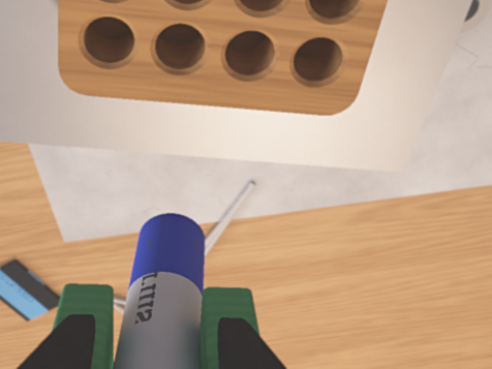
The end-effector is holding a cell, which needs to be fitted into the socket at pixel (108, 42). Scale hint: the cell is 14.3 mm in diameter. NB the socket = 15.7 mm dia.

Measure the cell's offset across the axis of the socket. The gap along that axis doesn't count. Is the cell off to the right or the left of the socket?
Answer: It's off to the right.
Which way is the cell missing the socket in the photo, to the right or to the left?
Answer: It's missing it to the right.
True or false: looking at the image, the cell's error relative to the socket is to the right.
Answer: True
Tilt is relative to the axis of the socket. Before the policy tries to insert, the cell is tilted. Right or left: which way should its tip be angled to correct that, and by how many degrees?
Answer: Left, 5 degrees
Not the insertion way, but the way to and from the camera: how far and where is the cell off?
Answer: 9.9 mm too far from the camera
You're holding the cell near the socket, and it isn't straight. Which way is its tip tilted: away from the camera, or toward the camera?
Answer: away
